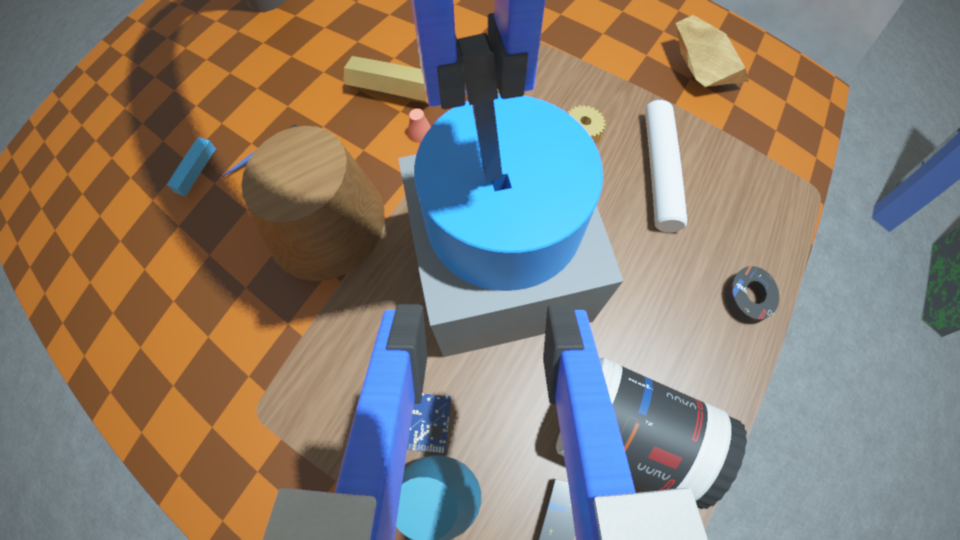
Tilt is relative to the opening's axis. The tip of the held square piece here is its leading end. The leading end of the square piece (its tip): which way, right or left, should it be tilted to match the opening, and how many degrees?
Left, 5.0°
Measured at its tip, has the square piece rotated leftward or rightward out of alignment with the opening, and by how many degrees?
Rightward, 5.0°
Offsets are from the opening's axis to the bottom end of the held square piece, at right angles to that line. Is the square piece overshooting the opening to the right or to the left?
left
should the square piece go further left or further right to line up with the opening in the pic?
further right
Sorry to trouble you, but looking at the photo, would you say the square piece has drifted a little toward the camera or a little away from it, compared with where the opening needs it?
away
